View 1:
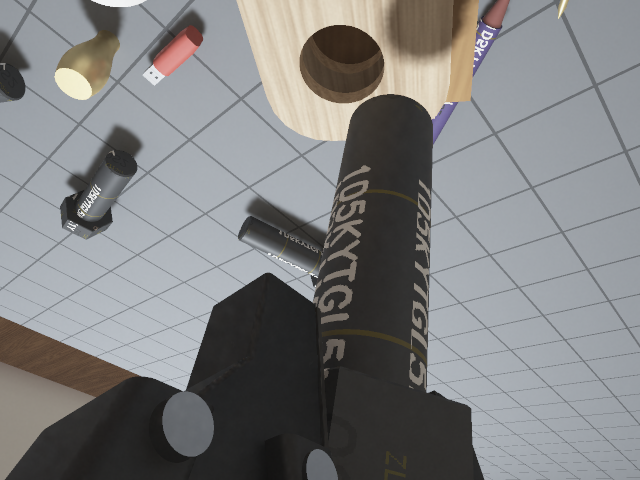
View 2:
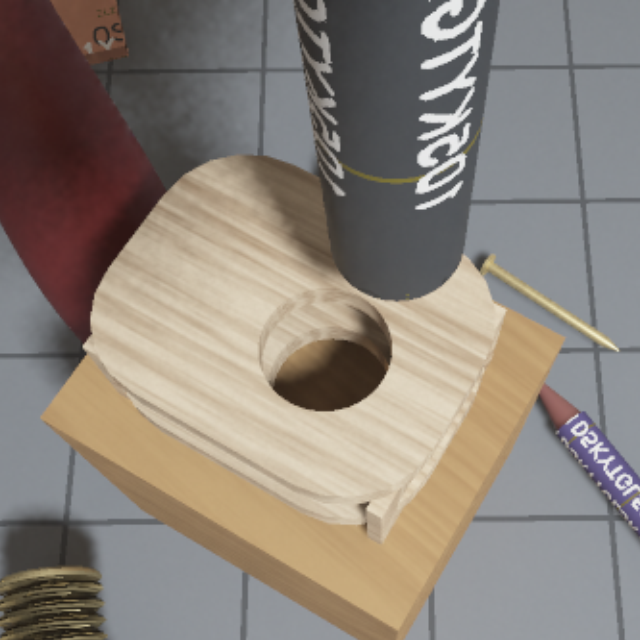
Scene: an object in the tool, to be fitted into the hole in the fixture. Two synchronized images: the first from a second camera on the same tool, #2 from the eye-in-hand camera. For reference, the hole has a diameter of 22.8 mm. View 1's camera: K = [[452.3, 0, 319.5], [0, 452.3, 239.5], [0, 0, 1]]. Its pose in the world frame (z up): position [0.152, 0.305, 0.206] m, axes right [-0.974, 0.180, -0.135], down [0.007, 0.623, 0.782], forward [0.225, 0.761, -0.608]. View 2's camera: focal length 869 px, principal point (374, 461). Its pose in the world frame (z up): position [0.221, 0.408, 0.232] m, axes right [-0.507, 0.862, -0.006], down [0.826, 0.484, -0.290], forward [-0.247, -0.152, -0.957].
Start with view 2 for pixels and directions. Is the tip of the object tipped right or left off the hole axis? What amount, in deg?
Right, 1.3°
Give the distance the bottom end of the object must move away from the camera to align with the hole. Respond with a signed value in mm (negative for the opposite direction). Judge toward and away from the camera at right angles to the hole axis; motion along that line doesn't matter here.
-7.9
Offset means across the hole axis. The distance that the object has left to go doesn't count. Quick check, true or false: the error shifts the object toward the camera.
False
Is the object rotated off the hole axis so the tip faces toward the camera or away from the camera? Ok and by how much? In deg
Away, 1.4°
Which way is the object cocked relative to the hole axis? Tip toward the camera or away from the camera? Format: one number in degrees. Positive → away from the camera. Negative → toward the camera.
+1.4
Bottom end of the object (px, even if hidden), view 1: (390, 127)
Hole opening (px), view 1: (341, 67)
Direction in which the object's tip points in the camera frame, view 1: [0.17, -0.78, 0.60]
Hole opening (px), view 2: (325, 348)
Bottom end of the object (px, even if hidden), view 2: (397, 243)
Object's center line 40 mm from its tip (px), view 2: (396, 52)
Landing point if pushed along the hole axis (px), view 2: (395, 302)
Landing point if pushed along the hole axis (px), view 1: (393, 82)
